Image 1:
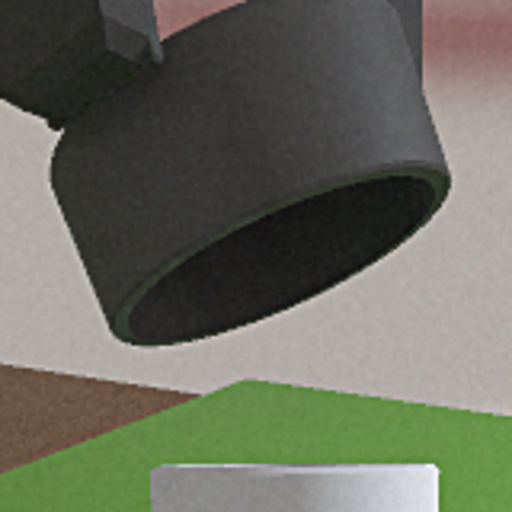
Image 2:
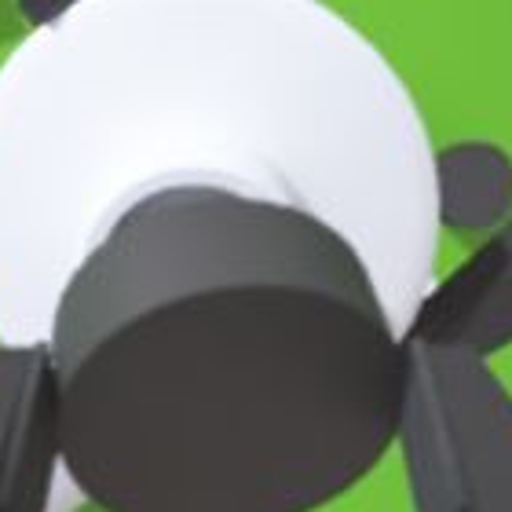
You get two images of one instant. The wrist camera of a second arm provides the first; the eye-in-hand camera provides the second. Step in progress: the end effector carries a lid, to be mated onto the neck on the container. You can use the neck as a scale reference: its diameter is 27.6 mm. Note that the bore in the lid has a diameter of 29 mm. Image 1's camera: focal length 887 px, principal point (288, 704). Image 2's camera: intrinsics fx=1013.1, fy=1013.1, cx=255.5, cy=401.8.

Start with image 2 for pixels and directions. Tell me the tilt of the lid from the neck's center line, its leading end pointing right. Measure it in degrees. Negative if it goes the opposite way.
-10
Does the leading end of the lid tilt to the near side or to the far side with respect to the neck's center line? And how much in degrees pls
near side, 19 degrees
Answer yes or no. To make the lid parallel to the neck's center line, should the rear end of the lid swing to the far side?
no
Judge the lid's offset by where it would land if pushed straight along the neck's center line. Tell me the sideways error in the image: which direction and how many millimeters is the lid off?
Right, 2.5 mm
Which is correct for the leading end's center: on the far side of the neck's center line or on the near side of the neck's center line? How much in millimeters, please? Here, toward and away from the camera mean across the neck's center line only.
near side, 0.6 mm
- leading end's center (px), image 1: (279, 268)
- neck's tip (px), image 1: (294, 465)
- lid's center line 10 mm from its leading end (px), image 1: (237, 153)
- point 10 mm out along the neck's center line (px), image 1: (293, 354)
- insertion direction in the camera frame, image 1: [0.01, 0.96, 0.27]
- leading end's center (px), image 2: (216, 333)
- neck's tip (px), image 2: (196, 282)
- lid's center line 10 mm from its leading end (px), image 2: (231, 404)
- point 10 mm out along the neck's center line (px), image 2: (193, 312)
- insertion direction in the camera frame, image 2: [-0.02, -0.43, 0.90]
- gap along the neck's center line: 16.9 mm
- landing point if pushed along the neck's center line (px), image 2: (218, 279)
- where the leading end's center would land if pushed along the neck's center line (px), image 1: (282, 465)
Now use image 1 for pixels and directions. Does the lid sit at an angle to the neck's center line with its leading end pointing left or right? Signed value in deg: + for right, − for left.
+21
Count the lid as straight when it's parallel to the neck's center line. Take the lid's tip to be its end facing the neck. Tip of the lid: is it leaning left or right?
Right.
